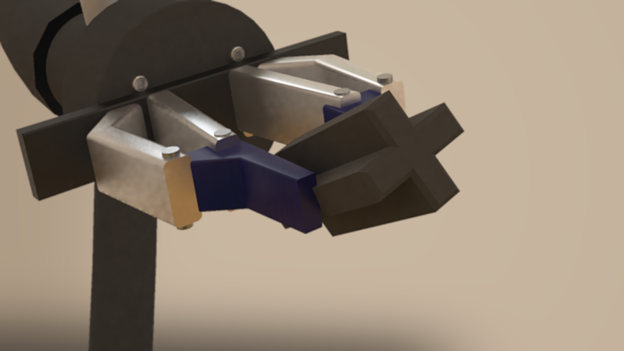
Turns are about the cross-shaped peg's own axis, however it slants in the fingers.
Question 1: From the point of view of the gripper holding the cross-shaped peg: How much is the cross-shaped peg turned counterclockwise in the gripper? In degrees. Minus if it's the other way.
-16
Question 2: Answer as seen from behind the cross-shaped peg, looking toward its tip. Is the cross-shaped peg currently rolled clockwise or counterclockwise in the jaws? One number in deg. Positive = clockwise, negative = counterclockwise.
16
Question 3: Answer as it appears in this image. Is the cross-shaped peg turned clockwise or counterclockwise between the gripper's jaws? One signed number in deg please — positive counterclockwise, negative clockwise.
16
